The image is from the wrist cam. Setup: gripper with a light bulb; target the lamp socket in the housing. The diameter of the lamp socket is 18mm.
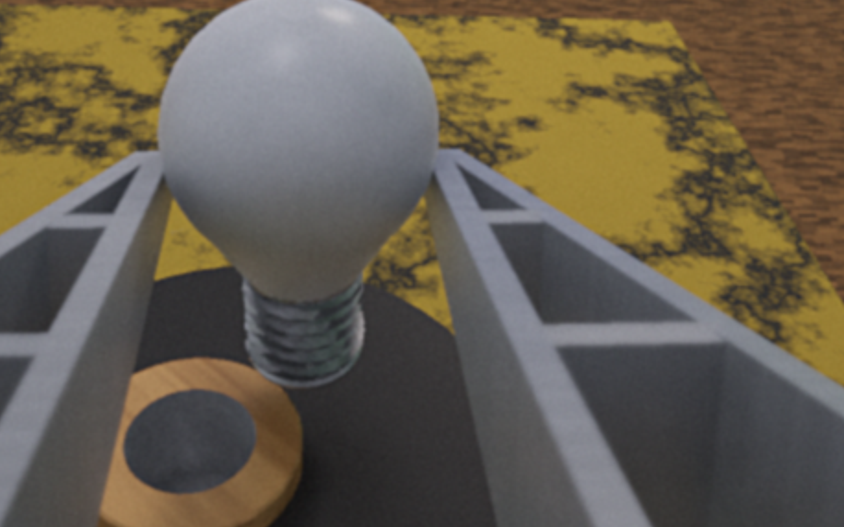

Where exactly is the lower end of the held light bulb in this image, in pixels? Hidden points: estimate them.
[305, 346]
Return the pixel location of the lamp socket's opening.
[190, 438]
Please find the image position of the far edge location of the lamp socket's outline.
[192, 389]
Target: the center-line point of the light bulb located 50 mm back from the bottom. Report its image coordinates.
[297, 48]
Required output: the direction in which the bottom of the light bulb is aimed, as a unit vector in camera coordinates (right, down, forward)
[-0.01, 0.88, 0.48]
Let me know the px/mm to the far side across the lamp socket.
5.8
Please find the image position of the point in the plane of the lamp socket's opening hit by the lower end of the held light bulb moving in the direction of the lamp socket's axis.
[304, 380]
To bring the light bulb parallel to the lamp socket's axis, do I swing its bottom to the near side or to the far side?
Near side
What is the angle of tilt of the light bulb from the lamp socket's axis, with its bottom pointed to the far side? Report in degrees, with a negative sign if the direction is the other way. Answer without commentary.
+3
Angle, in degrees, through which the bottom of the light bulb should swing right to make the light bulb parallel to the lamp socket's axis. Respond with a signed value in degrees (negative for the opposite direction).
-2
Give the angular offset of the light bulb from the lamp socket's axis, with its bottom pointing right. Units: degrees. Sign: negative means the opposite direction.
+2
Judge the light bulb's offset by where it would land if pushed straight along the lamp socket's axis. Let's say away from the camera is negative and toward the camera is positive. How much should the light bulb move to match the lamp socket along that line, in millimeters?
+9.4 mm
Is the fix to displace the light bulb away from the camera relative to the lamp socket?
No
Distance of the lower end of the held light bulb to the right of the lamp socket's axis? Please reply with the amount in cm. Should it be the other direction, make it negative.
+1.62
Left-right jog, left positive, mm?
16.2 mm
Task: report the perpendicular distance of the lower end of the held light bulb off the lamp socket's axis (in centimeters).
1.87 cm
